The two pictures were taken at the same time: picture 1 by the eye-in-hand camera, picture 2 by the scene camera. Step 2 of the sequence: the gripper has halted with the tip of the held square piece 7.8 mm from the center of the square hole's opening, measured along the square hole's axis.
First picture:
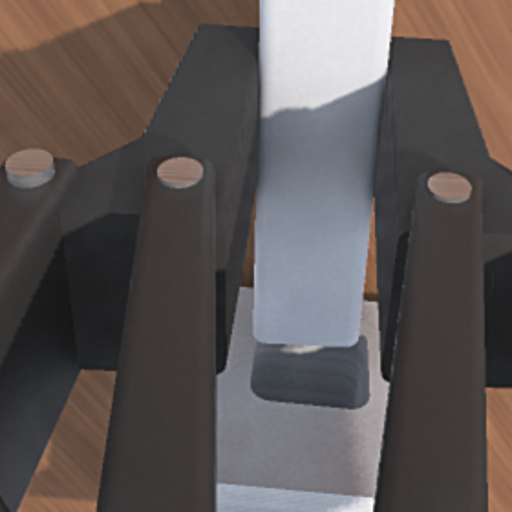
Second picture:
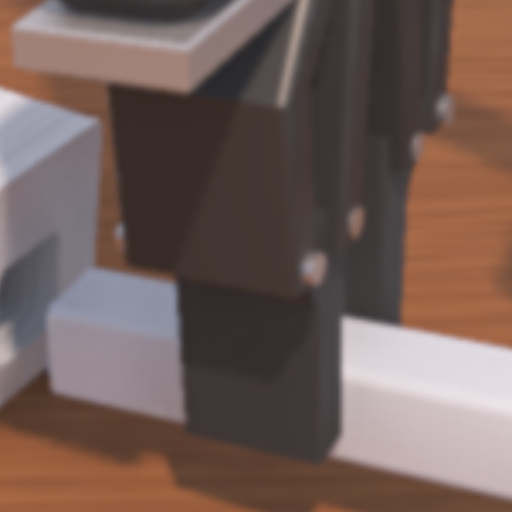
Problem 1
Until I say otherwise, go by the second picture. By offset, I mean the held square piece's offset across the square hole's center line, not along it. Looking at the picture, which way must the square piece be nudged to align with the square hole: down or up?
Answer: Up

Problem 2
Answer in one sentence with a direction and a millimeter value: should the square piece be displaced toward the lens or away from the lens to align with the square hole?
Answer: It should be displaced 3.9 mm toward the lens.

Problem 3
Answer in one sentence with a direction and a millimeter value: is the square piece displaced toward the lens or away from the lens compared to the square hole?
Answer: It is displaced 3.9 mm away from the lens.

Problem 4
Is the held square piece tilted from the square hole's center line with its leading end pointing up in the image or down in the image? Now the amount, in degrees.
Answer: 8.2 deg down

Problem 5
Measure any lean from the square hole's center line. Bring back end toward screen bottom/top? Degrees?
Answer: Toward screen bottom, 8.2°
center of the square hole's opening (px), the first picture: [311, 361]
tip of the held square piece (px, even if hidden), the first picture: [307, 308]
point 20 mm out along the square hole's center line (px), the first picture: [328, 265]
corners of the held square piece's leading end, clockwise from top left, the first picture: [265, 273], [354, 278], [354, 347], [256, 342]
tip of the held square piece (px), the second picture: [70, 329]
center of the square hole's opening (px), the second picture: [27, 299]
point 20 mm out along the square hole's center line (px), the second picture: [127, 337]
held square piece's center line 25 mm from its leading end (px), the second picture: [204, 358]
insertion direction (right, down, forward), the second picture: [-0.82, -0.31, 0.48]
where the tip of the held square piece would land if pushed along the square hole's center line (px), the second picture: [32, 314]
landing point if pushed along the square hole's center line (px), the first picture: [301, 344]

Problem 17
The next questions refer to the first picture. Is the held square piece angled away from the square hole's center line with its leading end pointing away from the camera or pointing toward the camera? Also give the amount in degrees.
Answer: 7.1 deg away

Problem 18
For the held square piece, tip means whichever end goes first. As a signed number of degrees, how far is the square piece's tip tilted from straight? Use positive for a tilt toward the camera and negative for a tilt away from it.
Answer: -7.1°
